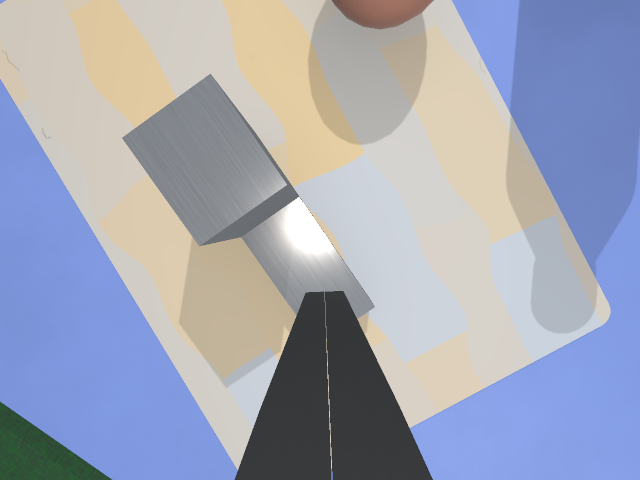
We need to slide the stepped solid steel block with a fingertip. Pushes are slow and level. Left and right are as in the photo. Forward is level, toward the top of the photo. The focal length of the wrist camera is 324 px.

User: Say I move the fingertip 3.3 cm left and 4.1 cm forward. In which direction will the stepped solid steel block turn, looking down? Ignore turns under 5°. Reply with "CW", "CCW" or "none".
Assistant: none

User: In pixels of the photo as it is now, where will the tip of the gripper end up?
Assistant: (235, 189)
